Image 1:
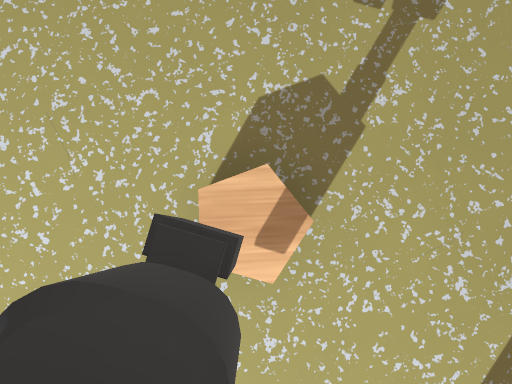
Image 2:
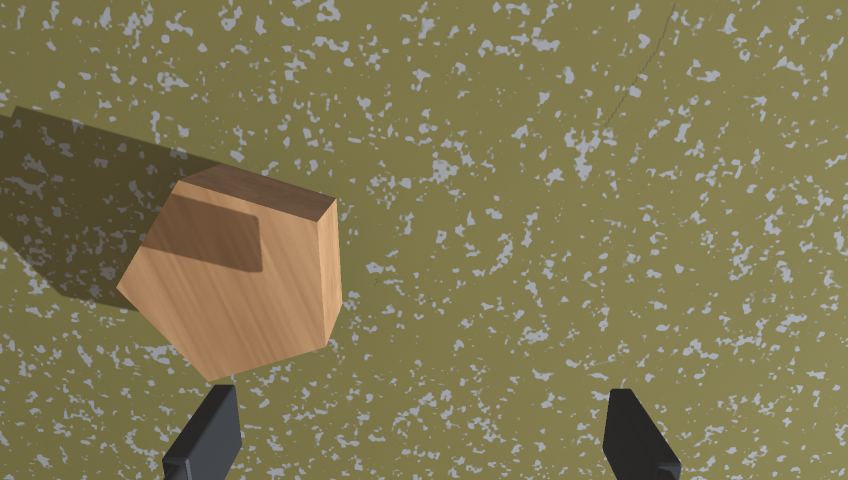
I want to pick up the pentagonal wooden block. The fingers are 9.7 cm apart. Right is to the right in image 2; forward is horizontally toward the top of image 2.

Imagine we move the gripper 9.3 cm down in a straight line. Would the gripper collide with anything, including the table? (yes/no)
yes
